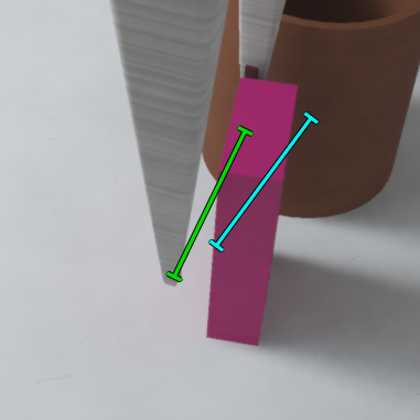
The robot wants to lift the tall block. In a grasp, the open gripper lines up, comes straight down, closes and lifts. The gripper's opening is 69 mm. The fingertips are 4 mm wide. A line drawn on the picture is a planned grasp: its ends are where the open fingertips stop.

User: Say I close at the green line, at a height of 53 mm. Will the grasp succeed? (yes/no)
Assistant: no
